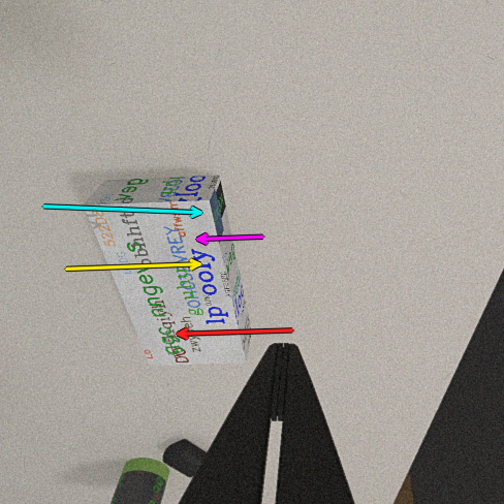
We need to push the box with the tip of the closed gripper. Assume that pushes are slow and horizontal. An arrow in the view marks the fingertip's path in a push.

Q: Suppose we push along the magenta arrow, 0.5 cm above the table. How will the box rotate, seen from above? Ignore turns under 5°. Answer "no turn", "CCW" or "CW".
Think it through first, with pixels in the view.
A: The push goes from (262, 236) to (198, 239).
In the view, it goes mostly left.
The center of mass is at (181, 279). Projected to the push's height, it's at (185, 269).
The push's line passes above the center of mass.
Pushing left, above the center of mass, turns it counterclockwise.
Answer: CCW
